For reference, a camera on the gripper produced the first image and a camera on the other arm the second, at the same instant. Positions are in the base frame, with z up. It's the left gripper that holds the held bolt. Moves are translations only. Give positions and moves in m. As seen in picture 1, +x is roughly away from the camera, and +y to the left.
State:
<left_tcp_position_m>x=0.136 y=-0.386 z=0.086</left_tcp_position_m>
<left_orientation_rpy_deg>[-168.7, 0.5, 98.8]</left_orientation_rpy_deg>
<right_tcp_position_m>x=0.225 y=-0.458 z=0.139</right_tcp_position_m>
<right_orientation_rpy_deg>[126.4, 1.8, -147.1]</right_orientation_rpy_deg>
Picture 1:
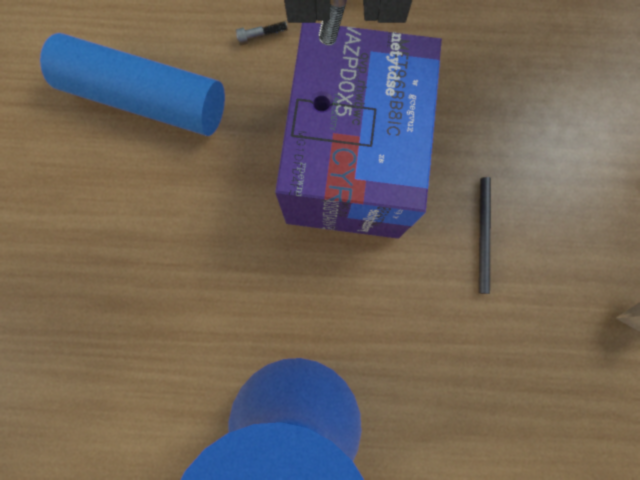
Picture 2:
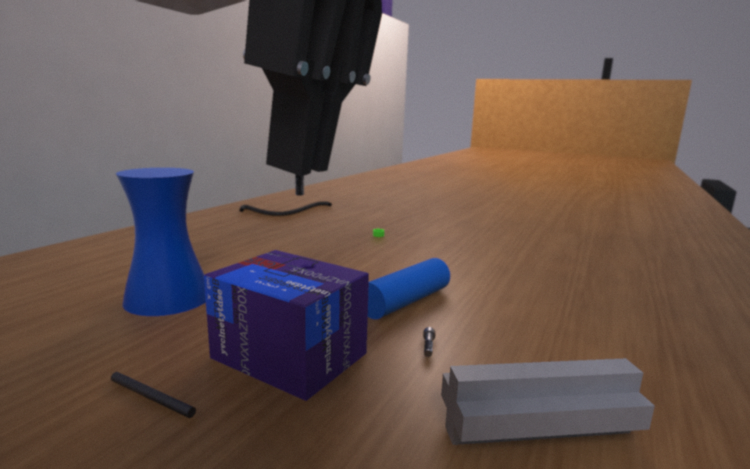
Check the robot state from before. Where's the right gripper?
x=0.225 y=-0.458 z=0.139

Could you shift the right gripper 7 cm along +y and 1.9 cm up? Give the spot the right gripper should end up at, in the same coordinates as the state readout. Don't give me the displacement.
x=0.225 y=-0.388 z=0.158
